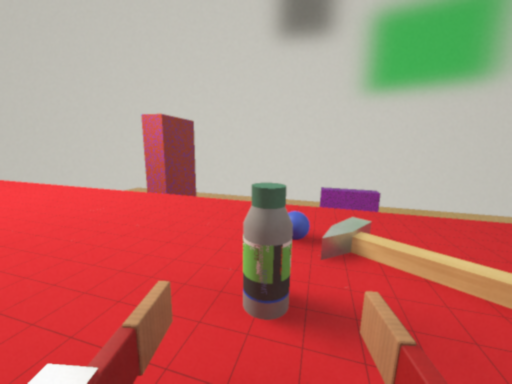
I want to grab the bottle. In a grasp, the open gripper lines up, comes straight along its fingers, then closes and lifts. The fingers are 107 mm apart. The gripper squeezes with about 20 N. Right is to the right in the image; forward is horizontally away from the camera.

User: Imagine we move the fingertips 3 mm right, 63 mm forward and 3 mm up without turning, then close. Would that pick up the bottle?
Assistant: Yes

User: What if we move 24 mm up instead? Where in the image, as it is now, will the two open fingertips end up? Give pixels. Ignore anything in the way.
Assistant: (169, 264) and (366, 273)

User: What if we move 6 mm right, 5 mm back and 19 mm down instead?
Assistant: (181, 336) and (372, 348)

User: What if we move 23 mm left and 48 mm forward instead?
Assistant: (165, 260) and (303, 266)

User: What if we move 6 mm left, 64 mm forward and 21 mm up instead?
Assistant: (191, 227) and (321, 232)
